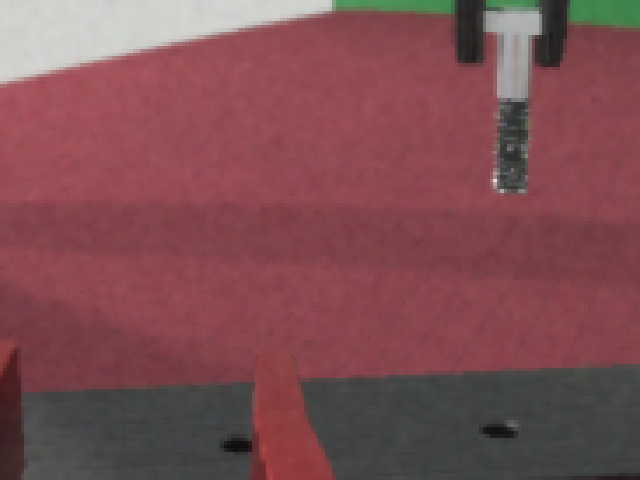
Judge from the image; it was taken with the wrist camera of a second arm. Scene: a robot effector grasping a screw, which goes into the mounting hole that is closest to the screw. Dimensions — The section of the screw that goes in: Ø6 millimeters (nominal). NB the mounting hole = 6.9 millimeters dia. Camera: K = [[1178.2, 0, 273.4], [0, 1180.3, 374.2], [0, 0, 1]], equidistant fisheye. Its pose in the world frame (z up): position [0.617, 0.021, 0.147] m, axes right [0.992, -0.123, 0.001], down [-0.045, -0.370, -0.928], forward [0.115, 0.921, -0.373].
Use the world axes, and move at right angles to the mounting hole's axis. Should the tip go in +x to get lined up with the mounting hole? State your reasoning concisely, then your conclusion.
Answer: Move right ≈ 1.0 mm, along [0.95, -0.32, 0.00]
Move away from the camera ≈ 0.3 mm, along [0.32, 0.95, 0.00]
x: 1.0 × 0.95 + 0.3 × 0.32 = 1.0 mm
=> Yes
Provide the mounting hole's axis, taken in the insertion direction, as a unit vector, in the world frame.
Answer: [0.00, 0.00, -1.00]
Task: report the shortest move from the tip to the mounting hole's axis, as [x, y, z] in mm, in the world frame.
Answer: [1.1, 0.0, 0.0]
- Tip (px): (510, 191)
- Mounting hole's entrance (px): (499, 428)
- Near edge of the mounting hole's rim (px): (498, 436)
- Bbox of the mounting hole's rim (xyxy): [480, 420, 517, 436]
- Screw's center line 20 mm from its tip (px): (513, 74)
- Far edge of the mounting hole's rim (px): (499, 421)
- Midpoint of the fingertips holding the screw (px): (508, 64)
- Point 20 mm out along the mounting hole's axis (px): (507, 324)
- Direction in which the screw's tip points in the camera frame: [0.01, 0.93, 0.36]
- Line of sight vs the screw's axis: 78°
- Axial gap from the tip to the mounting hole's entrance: 44.1 mm
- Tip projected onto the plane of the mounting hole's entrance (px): (493, 428)
